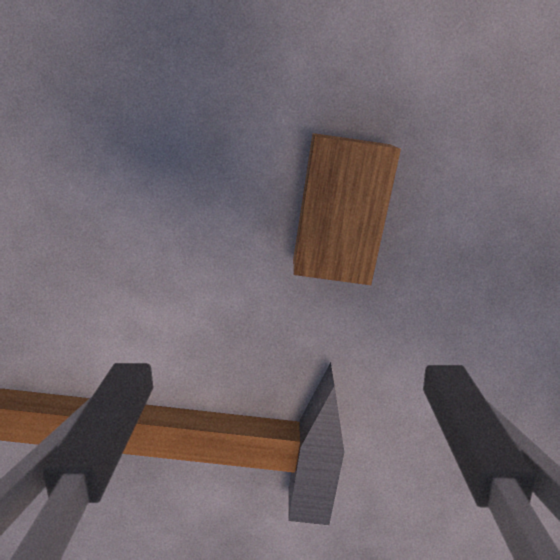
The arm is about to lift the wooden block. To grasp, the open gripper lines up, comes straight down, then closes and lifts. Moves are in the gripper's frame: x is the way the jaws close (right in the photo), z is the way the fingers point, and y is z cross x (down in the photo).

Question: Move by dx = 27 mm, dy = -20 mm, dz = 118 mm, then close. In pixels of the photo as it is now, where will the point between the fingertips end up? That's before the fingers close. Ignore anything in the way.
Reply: [347, 197]

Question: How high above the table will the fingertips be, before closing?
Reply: 17 mm

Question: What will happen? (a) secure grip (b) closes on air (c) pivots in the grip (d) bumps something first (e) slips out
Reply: a

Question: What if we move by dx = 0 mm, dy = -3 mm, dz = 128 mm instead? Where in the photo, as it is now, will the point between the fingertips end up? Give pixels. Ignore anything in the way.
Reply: [288, 228]

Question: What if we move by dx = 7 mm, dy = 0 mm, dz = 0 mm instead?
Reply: [316, 377]
